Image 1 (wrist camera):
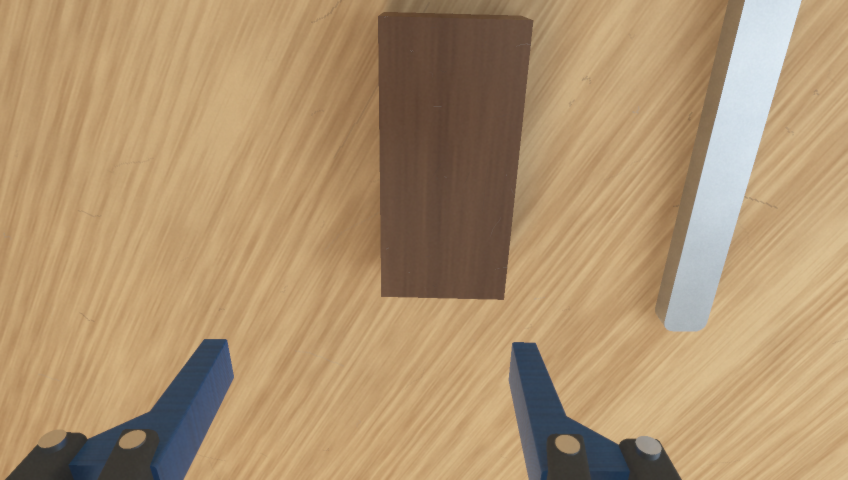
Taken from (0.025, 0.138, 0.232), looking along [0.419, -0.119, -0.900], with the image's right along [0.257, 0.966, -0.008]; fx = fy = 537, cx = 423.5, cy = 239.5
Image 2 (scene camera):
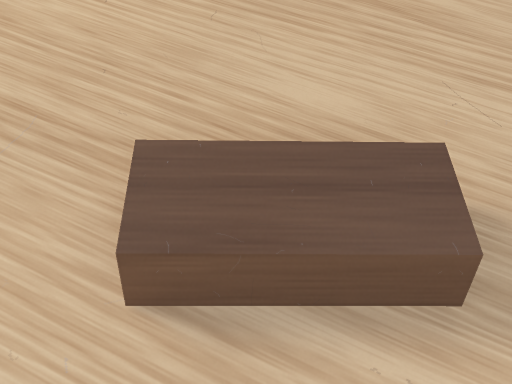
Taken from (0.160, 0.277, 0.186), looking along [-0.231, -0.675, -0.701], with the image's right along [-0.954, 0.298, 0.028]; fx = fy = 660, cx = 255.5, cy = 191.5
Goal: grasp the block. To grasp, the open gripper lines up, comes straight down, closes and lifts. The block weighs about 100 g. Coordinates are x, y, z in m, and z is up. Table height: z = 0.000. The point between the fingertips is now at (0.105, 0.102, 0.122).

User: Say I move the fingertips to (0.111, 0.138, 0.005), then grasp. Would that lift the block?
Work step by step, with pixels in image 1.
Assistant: Open fingertips: (398, 186) and (557, 187)
Their height above the table: 0.005 m
Way in: a finger hits the block at (382, 218).
Answer: No.

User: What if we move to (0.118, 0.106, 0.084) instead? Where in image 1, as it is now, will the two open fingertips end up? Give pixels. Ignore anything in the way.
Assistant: (297, 312) and (513, 314)

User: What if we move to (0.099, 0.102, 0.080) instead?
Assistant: (266, 259) and (488, 261)
